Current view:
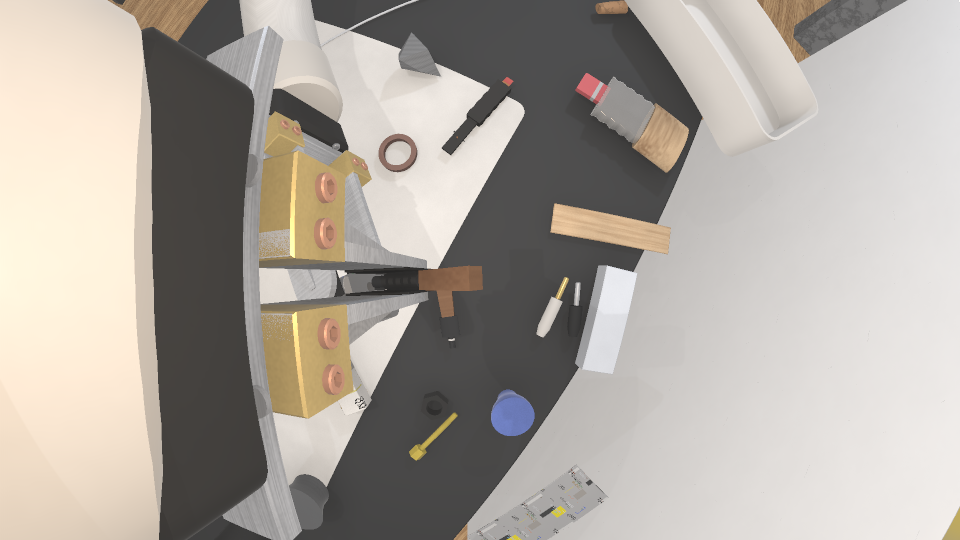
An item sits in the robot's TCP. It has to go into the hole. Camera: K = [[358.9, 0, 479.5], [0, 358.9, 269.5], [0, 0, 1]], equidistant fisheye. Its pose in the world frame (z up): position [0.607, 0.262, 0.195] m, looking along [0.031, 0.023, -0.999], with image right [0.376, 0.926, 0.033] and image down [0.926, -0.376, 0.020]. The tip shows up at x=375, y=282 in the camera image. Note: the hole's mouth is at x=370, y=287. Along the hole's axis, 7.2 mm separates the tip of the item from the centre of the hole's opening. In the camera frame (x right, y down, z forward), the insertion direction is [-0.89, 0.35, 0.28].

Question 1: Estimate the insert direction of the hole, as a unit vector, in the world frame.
[0.00, -0.95, -0.30]
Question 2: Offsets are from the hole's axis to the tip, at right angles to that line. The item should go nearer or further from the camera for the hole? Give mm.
Further, 6.4 mm.
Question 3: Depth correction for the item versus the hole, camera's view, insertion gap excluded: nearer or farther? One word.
farther
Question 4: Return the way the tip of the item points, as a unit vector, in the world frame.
[-0.29, -0.86, -0.43]
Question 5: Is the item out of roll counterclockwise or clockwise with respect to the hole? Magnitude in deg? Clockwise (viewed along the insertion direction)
Unclear from this view: probably between 8° clockwise and 25° counterclockwise. I'd look again from closer, or from another side.
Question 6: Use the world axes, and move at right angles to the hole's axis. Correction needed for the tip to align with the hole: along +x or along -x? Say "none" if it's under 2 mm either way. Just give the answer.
none
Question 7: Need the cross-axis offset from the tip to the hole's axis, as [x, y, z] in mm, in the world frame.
[1.1, 2.0, -6.1]
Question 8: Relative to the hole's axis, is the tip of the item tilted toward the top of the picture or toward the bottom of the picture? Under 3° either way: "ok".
up
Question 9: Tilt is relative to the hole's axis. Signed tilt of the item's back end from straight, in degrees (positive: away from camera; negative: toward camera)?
-10°
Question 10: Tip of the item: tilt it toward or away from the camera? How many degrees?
Toward, 10°
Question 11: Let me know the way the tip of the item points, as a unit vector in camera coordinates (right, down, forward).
[-0.91, 0.05, 0.40]
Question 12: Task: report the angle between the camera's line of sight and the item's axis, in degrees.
49°
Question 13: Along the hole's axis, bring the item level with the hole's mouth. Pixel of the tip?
x=361, y=287
